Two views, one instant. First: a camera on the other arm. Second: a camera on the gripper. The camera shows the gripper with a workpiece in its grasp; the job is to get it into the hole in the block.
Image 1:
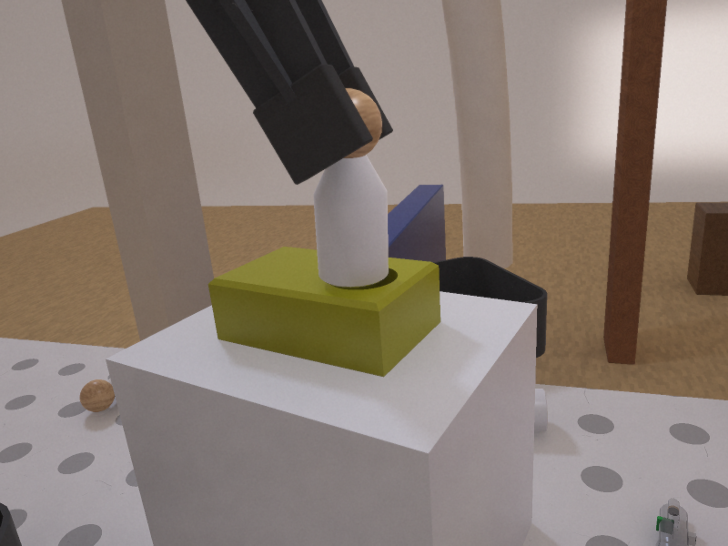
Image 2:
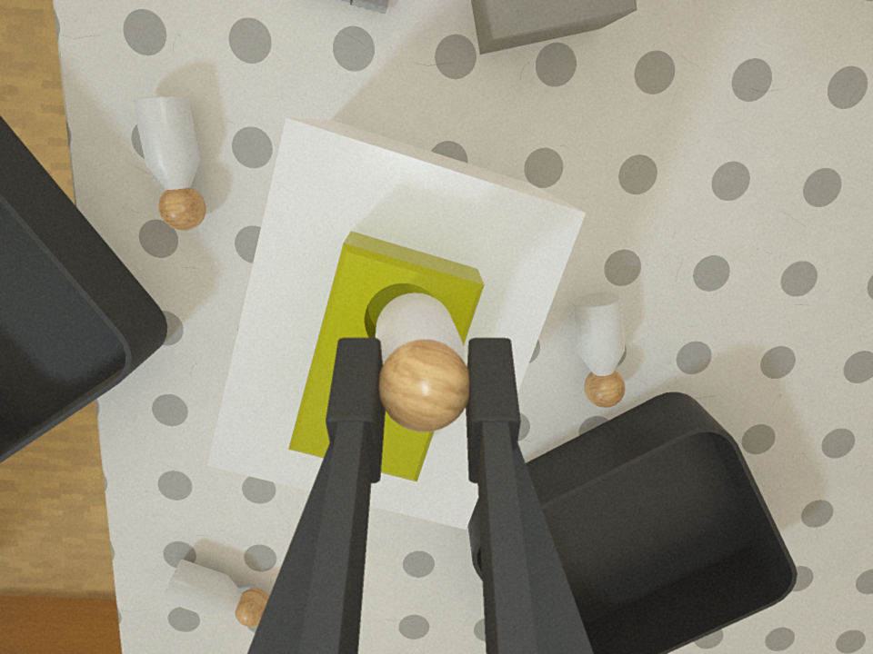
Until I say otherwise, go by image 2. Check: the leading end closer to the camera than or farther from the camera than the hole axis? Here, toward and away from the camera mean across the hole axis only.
farther
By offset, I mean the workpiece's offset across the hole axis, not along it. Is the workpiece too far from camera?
Yes
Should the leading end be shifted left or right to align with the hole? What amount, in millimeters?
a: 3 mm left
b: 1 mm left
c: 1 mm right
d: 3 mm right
a
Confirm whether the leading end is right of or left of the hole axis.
right
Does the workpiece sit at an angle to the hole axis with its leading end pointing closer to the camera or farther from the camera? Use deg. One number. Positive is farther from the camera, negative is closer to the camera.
4
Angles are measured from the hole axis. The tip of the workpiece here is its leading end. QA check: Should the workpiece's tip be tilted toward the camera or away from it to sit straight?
The tip should be tilted 4° toward the camera.
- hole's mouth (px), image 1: [363, 277]
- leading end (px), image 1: [353, 273]
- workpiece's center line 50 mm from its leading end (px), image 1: [347, 119]
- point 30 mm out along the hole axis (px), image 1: [355, 189]
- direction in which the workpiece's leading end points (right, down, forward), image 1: [0.03, 0.92, 0.39]
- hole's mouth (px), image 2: [403, 321]
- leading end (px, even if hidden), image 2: [414, 330]
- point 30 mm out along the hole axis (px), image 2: [401, 356]
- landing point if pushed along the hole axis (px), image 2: [414, 328]
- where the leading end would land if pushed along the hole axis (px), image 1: [354, 280]
